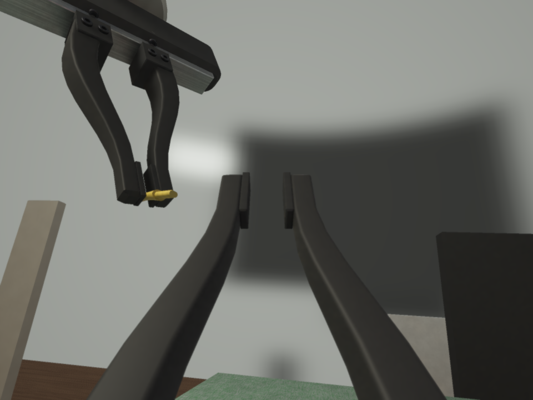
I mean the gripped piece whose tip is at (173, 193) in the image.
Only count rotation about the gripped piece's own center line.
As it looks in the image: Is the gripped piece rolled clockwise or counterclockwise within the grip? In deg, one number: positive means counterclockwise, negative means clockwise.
-18

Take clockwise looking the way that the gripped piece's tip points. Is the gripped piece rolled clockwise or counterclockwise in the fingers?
Counterclockwise

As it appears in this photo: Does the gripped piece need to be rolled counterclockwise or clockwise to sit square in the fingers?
Counterclockwise
